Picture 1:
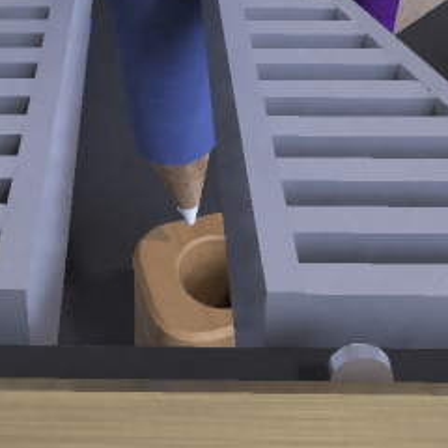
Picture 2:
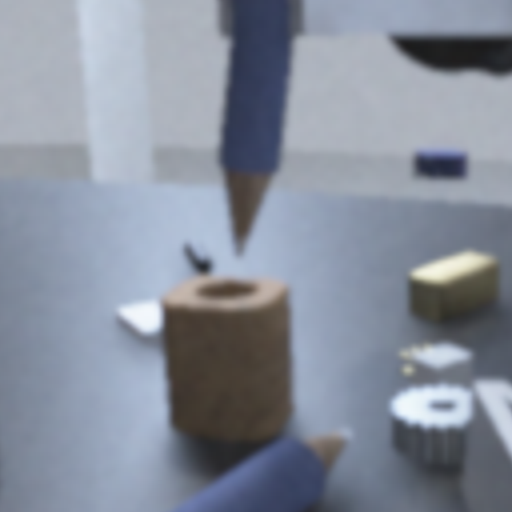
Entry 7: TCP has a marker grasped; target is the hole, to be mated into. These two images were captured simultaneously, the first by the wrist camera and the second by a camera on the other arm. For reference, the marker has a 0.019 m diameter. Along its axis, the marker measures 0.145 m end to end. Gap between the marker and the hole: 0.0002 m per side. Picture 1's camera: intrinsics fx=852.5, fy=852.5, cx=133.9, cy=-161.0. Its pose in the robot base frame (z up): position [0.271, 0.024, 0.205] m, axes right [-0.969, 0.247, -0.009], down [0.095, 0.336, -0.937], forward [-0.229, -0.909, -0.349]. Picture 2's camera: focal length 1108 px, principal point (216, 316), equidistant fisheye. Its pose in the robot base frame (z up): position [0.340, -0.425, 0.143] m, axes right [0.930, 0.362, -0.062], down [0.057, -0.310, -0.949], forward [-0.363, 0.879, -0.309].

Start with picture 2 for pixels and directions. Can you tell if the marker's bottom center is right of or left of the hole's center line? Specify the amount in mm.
right, 4.1 mm

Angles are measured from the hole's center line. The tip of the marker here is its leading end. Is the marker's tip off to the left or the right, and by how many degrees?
The left, 9°

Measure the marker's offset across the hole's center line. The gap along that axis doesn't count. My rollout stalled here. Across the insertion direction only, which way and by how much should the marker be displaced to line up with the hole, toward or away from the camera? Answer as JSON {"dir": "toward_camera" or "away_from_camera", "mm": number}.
{"dir": "away_from_camera", "mm": 6.3}

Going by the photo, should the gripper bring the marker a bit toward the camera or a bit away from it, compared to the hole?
A bit away from the camera, 6.3 mm.
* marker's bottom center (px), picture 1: (190, 221)
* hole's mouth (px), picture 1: (220, 270)
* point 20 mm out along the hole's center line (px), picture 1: (223, 201)
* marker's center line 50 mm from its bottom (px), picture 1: (163, 51)
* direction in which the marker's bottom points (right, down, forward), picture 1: [0.14, 0.89, 0.44]
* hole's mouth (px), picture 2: (227, 290)
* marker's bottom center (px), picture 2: (238, 258)
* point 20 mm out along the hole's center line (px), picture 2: (223, 228)
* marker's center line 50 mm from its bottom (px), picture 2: (256, 95)
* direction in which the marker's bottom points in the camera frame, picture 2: [-0.10, 0.95, 0.30]
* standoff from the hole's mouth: 11.9 mm
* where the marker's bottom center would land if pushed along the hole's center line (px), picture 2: (240, 295)
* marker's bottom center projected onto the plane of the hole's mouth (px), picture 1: (189, 260)

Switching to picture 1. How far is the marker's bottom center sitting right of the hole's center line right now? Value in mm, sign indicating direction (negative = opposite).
-7.2

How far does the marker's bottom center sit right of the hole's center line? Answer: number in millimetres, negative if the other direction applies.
-7.2
